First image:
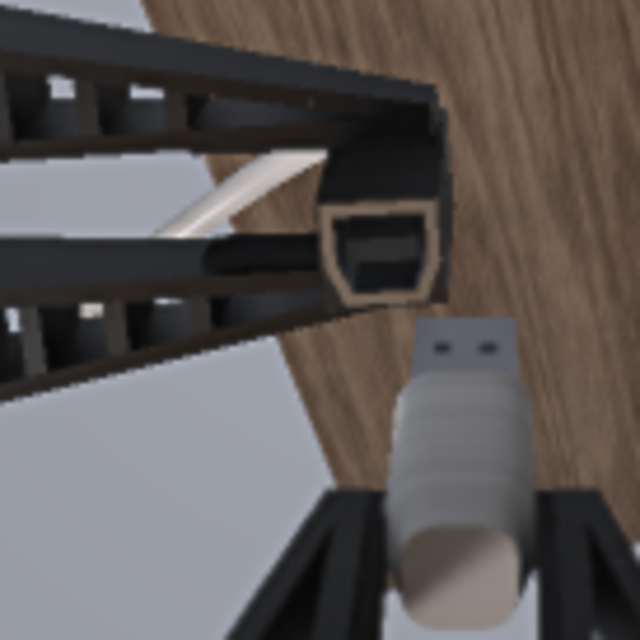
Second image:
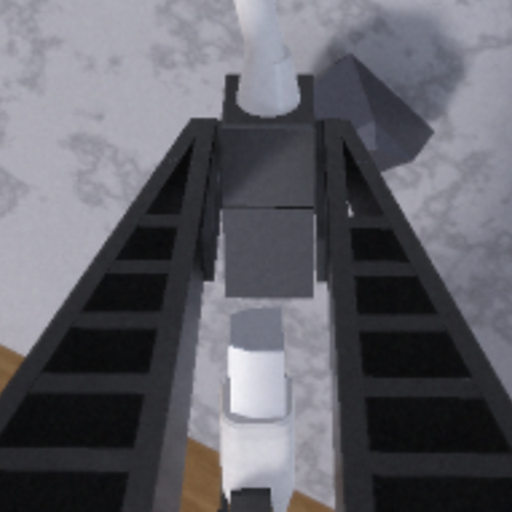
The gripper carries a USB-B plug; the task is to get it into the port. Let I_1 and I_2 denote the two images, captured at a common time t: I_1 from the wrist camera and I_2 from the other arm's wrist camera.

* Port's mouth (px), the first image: (381, 253)
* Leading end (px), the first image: (467, 358)
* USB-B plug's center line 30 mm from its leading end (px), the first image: (460, 561)
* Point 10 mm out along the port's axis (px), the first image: (374, 300)
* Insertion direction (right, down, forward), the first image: [0.02, -0.29, 0.96]
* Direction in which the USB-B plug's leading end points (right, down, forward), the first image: [0.01, -0.29, 0.96]
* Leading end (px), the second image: (256, 328)
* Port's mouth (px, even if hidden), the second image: (270, 265)
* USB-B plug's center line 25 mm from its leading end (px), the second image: (258, 464)
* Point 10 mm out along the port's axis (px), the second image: (270, 329)
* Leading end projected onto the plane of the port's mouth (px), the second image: (254, 223)
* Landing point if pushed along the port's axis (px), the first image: (470, 271)

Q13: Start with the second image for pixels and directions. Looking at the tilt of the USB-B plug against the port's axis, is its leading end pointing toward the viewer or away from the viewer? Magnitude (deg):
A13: 0°

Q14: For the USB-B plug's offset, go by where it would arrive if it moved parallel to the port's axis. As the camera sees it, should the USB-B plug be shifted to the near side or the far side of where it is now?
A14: the near side

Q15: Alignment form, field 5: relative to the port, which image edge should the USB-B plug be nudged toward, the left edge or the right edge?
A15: Right edge

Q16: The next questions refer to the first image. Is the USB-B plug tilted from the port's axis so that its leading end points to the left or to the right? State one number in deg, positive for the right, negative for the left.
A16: 0
